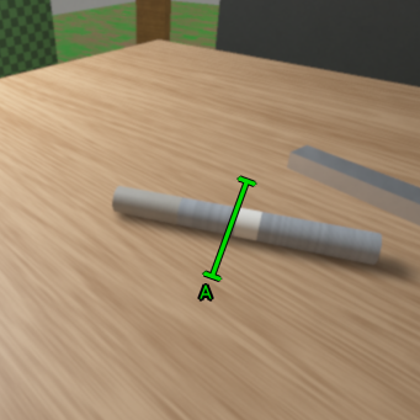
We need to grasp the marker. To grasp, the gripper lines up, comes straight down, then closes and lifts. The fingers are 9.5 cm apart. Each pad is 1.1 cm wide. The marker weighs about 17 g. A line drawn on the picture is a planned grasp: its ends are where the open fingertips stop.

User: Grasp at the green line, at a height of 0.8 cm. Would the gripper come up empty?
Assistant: No
